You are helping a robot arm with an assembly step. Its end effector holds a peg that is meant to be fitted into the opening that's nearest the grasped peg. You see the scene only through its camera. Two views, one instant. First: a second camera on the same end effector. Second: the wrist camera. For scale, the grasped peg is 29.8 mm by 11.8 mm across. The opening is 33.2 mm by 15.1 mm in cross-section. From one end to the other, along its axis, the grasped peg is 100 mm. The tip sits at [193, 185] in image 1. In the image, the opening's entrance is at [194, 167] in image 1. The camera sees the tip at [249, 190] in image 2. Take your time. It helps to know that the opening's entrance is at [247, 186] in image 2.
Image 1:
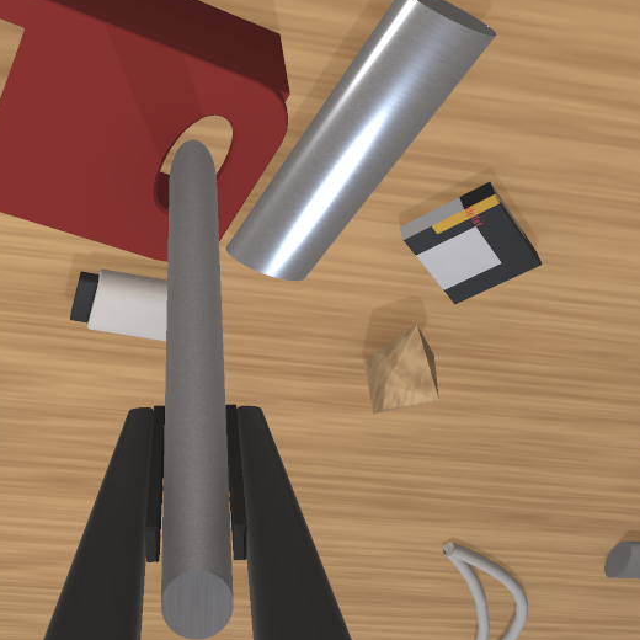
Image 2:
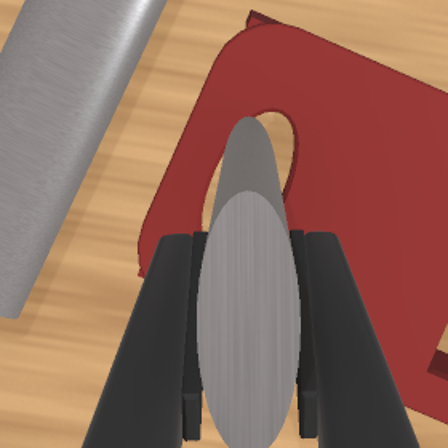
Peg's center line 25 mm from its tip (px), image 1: [193, 260]
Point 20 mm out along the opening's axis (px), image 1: [194, 220]
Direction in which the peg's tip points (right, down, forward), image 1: [-0.03, -0.70, 0.71]
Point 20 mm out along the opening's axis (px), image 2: [248, 209]
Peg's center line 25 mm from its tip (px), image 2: [249, 210]
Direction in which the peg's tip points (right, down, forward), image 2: [-0.03, 0.06, 1.00]
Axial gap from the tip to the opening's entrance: 6 mm
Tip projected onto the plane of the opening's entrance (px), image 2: [249, 183]
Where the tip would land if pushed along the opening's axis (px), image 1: [193, 169]
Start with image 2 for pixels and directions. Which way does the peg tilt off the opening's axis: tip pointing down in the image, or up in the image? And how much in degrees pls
4° down
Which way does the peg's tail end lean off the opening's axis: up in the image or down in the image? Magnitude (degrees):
4° up
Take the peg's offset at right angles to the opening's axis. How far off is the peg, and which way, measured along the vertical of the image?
1 mm toward the top
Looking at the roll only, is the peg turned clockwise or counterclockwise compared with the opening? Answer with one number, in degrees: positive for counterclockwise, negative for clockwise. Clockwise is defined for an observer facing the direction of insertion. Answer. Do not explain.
24
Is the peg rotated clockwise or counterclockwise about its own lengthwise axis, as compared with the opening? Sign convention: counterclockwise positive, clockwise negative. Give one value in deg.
24
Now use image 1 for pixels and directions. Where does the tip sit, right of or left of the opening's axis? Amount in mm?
0 mm
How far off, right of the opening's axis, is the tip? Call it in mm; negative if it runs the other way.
0
